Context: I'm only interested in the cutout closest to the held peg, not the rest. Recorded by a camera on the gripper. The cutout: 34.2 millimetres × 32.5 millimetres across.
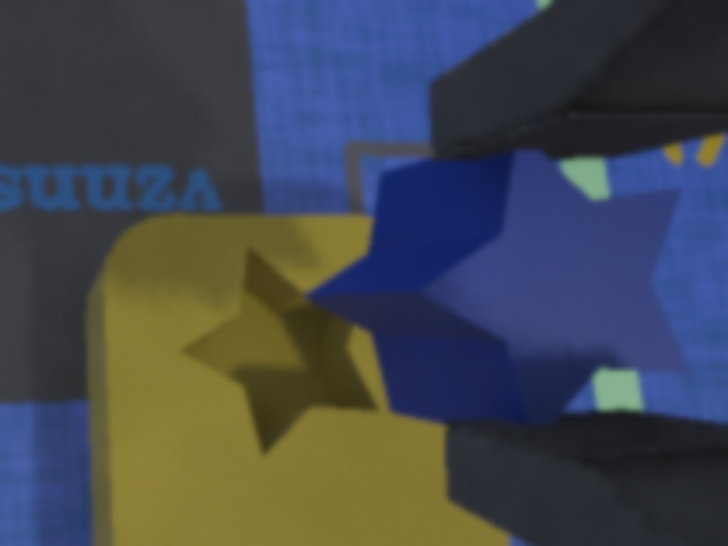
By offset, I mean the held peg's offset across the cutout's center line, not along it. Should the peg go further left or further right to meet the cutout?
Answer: left
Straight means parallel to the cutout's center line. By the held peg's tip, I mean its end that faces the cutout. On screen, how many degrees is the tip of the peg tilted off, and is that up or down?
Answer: 12°, up
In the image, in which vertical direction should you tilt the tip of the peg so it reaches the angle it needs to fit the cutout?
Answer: Down
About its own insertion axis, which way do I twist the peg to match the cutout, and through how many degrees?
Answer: Clockwise, through 2 degrees.
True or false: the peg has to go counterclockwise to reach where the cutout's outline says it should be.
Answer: False.
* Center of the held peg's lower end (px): (421, 291)
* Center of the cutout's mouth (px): (288, 348)
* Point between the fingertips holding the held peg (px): (529, 286)
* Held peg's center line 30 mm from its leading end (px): (532, 286)
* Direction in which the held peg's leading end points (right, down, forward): [-0.25, 0.04, 0.97]
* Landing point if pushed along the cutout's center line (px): (331, 344)
